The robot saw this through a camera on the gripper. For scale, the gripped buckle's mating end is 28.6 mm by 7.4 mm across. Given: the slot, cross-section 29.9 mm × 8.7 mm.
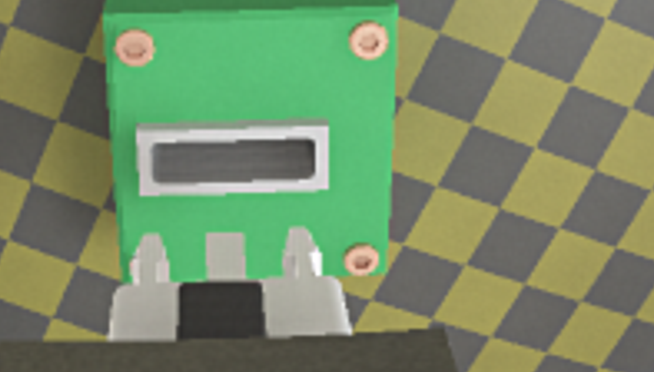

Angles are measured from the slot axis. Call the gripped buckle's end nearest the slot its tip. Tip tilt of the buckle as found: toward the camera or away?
As found, the tip is tilted 4° away from the camera.

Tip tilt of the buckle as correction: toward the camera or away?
As correction, the tip should be tilted 4° toward the camera.

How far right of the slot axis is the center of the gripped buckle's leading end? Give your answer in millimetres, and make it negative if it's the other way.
-2

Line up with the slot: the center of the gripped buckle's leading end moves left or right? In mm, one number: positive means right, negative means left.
2

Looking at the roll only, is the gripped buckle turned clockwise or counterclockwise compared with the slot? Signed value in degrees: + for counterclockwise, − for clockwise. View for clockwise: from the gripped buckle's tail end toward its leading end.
1
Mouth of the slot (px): [233, 161]
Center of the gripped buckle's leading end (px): [225, 251]
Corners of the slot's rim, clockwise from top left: [149, 142], [316, 137], [315, 179], [151, 184]
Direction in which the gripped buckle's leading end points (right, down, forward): [-0.01, -0.22, 0.98]
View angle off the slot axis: 29°
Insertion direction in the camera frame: [-0.01, -0.28, 0.96]
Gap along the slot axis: 30 mm
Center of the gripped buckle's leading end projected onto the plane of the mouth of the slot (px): [221, 161]
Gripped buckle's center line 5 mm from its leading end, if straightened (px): [226, 269]
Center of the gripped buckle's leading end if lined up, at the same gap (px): [239, 251]
